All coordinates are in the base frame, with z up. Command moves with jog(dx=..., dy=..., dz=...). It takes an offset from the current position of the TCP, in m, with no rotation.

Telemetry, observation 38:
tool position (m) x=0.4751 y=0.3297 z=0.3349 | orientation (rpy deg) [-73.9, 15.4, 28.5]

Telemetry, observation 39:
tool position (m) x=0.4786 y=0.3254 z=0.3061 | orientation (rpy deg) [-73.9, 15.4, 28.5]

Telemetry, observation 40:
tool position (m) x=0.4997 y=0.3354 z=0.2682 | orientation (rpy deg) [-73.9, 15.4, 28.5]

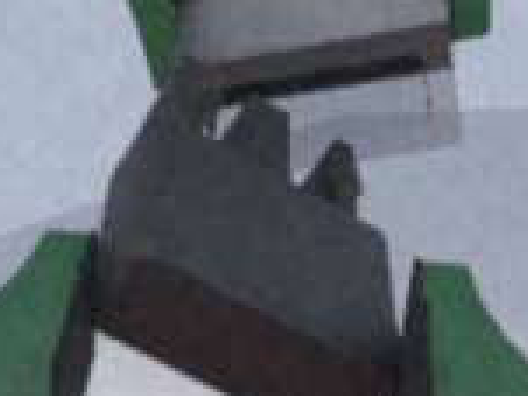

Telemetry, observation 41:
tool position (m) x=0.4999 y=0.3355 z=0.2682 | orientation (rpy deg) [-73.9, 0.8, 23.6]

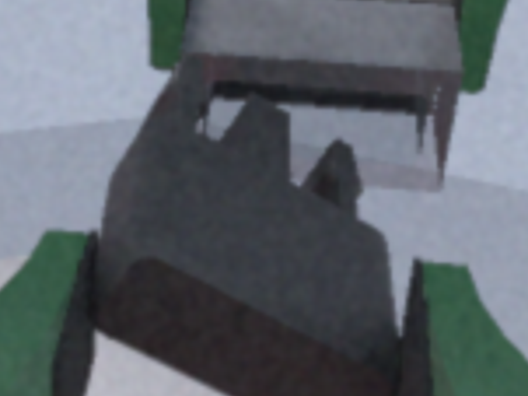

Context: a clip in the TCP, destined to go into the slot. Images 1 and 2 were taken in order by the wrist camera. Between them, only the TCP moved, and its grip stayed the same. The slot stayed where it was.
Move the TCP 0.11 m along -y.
jog(dx=0.0000, dy=-0.1100, dz=0.0000)

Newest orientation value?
[-73.9, 0.8, 23.6]
